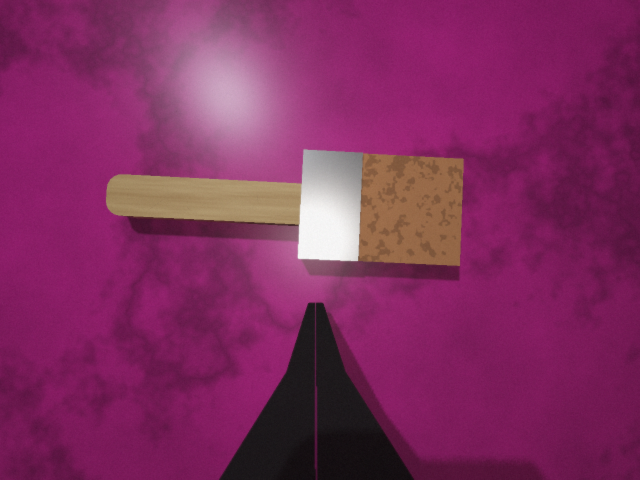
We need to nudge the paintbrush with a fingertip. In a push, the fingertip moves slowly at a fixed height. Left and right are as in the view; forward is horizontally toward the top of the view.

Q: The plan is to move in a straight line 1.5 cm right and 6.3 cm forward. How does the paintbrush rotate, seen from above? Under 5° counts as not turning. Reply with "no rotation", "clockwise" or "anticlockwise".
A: anticlockwise

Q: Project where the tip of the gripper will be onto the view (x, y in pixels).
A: (349, 165)

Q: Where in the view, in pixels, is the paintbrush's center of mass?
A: (317, 206)

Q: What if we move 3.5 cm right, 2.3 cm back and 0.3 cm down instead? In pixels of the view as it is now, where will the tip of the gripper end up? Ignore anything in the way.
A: (393, 355)

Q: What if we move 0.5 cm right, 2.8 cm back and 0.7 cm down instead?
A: (326, 362)
